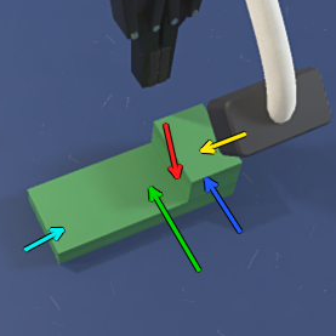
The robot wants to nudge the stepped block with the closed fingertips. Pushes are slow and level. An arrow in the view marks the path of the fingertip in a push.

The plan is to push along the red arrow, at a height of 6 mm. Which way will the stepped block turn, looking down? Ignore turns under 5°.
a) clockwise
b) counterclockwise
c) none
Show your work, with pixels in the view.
The push goes from [165, 125] to [177, 176].
In the view, it goes mostly down.
The center of mass is at [151, 179]. Projected to the push's height, it's at [150, 185].
The push's line passes right of the center of mass.
Pushing down, right of the center of mass, turns it clockwise.
Answer: a
